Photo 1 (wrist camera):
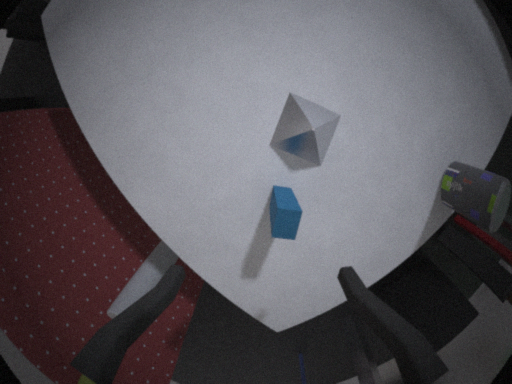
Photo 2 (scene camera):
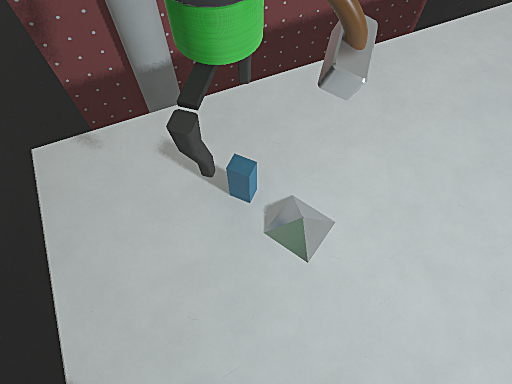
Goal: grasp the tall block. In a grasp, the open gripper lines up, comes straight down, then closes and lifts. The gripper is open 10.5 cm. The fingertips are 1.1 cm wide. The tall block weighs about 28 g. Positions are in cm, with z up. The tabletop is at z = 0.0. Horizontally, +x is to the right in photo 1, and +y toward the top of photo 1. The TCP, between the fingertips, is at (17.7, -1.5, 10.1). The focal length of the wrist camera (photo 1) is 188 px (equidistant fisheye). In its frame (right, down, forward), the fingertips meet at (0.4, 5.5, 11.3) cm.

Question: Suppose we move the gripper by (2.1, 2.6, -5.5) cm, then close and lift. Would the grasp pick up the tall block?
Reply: Yes.

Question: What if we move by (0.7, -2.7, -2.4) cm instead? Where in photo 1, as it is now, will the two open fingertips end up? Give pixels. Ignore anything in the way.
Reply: (208, 277) and (330, 276)

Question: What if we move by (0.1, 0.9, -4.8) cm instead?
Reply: (202, 228) and (323, 228)

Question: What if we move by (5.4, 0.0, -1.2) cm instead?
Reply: (263, 266) and (390, 255)

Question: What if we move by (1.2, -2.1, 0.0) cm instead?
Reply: (205, 293) and (345, 291)

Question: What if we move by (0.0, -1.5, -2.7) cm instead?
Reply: (198, 264) and (324, 265)

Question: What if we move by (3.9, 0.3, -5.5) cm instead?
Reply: (247, 231) and (356, 228)

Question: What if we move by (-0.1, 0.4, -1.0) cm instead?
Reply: (186, 258) and (334, 260)

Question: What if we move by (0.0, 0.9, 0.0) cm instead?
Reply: (182, 262) and (341, 263)
